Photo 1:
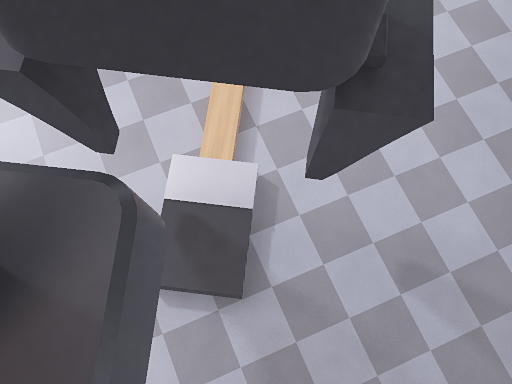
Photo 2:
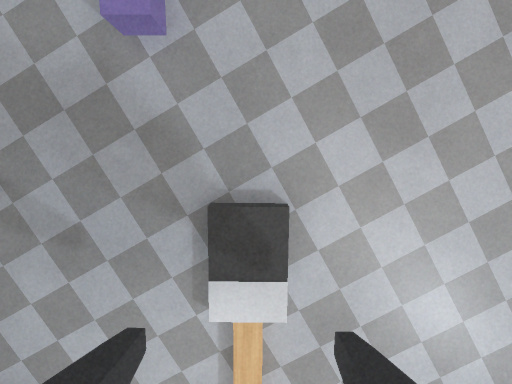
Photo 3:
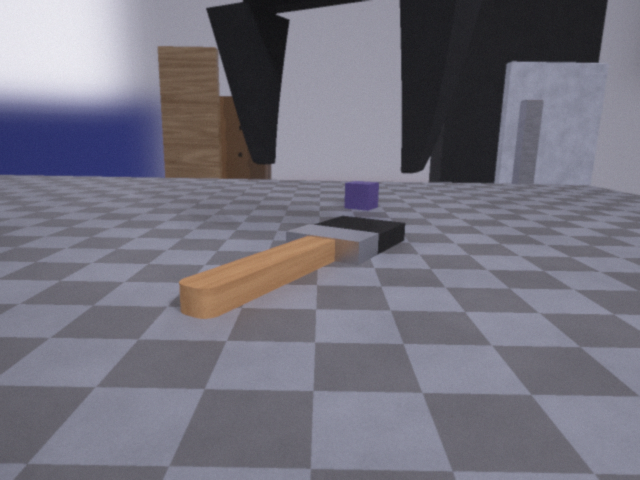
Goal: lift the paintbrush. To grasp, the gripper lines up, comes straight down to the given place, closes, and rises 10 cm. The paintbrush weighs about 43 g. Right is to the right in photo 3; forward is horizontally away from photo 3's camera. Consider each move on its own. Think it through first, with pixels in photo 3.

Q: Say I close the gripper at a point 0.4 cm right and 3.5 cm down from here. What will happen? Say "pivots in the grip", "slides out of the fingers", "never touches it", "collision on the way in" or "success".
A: Open fingertips: [275, 219] and [407, 237]
Their height above the table: 1.5 cm
Way in: clear.
Between the pads: nothing. They close 0.2 cm short of it.
Answer: never touches it

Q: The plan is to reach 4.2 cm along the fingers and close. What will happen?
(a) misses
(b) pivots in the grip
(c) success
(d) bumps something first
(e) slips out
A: Open fingertips: [270, 230] and [400, 250]
Their height above the table: 0.8 cm
Way in: clear.
The fingers overlap it by 0.5 cm from their tips.
Width at the pads: 4.6 cm
Once gripped, the pads press on it head-on.
Weight: about 43 g
Center of mass: [323, 247], 1.2 cm horizontally from the middle of where it's gripped
The pads can hold that.
Answer: c
